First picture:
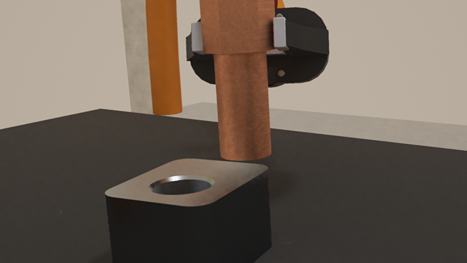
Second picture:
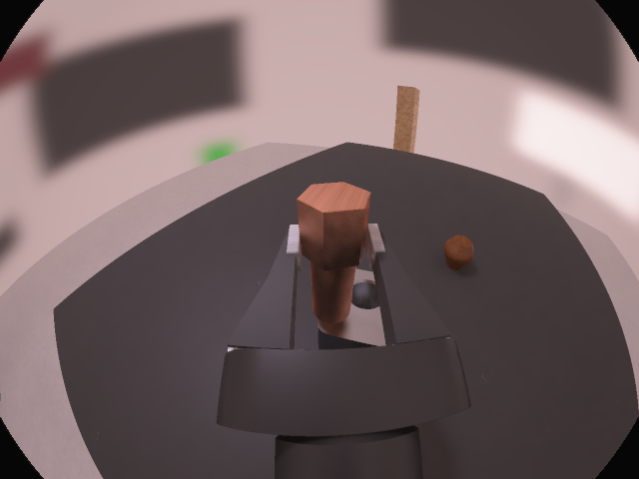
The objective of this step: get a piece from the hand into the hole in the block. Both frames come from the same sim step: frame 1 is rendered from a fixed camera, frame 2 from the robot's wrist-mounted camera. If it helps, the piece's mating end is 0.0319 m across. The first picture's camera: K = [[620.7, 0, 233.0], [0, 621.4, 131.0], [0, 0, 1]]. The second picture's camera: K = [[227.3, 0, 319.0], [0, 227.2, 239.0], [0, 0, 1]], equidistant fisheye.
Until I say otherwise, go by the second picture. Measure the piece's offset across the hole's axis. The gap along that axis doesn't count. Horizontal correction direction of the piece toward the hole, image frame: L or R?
R

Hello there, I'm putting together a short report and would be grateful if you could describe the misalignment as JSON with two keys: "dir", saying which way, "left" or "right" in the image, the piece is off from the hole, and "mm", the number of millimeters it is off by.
{"dir": "left", "mm": 29.9}

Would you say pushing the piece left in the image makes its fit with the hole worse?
Yes

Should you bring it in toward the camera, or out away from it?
Out away from it

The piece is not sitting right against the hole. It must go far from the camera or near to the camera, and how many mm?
Far from the camera, by 32.4 mm.
